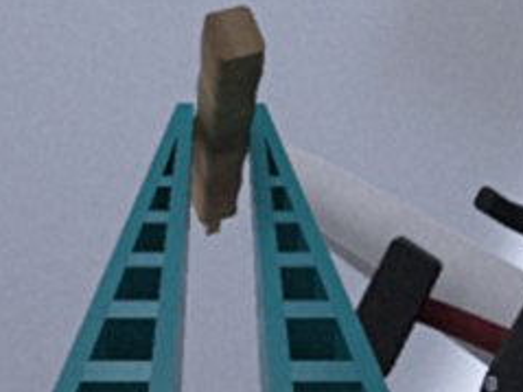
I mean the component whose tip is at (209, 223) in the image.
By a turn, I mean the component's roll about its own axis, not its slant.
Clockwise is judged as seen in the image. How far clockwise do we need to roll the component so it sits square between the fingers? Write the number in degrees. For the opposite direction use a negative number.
+18
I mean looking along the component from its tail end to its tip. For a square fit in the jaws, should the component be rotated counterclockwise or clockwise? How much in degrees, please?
Clockwise, 18°
